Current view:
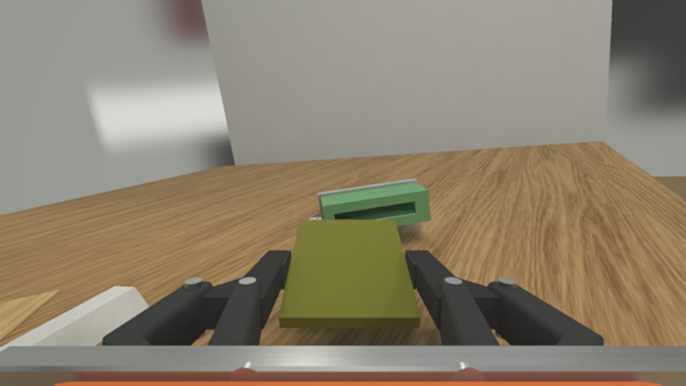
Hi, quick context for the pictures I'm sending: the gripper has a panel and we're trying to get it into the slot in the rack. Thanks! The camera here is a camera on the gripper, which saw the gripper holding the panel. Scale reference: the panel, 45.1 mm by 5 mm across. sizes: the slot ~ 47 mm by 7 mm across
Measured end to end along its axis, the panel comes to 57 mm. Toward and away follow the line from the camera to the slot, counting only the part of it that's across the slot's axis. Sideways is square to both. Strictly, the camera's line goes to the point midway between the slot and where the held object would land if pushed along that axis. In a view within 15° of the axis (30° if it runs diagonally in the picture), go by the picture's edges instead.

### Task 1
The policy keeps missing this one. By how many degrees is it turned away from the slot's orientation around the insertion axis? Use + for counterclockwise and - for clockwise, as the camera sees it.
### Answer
-6.7°
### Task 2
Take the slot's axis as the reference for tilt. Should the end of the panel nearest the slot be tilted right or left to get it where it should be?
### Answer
left
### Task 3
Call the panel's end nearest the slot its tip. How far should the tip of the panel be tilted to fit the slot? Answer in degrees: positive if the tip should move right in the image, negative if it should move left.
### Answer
-12.8°
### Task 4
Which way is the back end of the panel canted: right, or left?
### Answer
It's canted left.
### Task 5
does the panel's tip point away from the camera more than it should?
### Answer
no
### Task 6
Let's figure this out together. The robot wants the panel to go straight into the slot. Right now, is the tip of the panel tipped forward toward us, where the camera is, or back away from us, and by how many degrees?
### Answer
Forward toward us, 11.6 degrees.
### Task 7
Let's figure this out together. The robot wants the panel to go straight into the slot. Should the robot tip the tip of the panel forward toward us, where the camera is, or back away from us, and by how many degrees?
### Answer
Back away from us, 11.6 degrees.
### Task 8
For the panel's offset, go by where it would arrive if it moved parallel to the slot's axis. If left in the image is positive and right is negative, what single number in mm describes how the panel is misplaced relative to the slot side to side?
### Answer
+15.3 mm
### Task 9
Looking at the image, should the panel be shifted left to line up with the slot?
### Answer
No
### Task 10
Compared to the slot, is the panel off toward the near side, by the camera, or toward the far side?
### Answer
Toward the near side, 12.3 mm.
